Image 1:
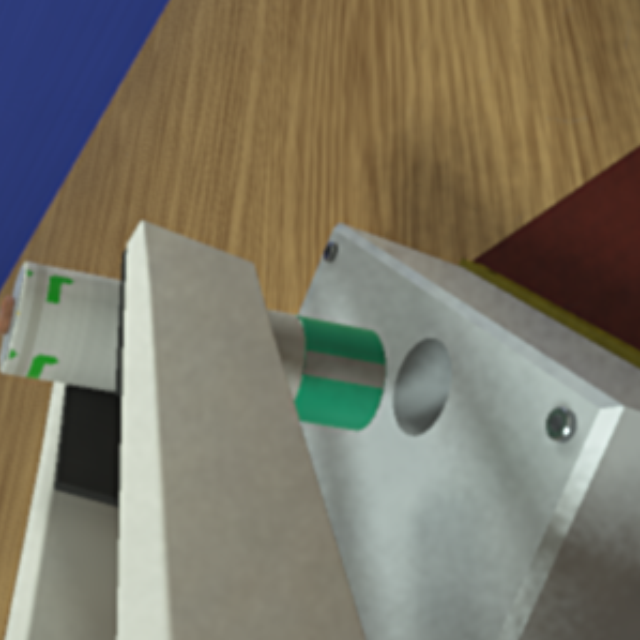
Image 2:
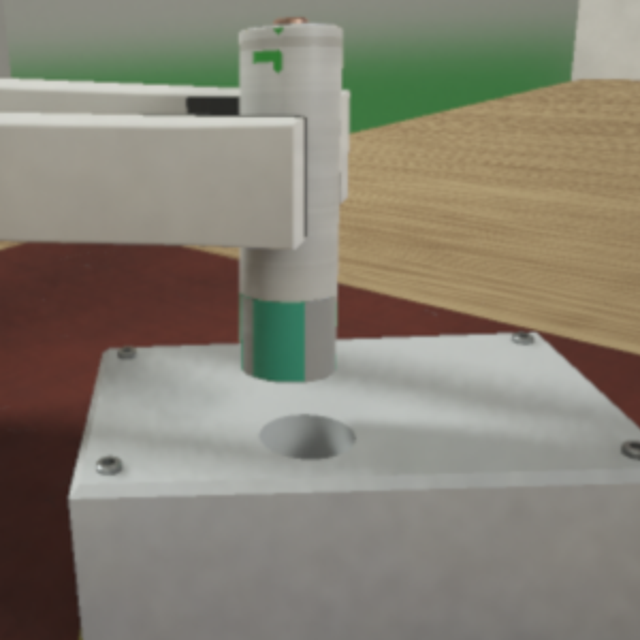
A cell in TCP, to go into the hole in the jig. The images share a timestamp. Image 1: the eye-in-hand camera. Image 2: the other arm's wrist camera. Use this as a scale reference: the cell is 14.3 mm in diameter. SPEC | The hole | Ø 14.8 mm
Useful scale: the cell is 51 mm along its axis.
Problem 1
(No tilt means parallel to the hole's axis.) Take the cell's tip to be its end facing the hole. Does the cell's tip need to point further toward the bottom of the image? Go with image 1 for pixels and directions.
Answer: Yes

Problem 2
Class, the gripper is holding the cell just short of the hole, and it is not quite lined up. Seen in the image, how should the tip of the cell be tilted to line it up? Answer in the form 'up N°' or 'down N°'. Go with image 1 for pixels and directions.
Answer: down 6.3°

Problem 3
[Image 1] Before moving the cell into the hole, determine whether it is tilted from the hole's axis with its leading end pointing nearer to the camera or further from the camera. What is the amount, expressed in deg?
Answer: Nearer, 3.2°

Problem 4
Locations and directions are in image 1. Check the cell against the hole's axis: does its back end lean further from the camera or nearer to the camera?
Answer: Further

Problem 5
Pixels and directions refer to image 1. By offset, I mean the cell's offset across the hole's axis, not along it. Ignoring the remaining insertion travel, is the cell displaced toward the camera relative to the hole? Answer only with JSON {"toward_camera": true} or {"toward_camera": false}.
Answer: {"toward_camera": true}

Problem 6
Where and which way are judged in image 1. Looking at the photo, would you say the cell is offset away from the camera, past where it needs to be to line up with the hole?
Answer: No
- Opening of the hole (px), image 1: (421, 386)
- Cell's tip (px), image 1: (364, 380)
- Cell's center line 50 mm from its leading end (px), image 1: (11, 316)
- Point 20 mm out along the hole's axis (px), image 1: (303, 349)
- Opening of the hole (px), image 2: (307, 435)
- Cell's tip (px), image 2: (287, 370)
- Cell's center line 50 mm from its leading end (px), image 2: (290, 28)
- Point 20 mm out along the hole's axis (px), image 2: (307, 315)
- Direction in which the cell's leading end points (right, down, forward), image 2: [0.03, 0.98, 0.21]
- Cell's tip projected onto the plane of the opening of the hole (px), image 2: (287, 433)
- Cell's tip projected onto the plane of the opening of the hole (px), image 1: (427, 399)
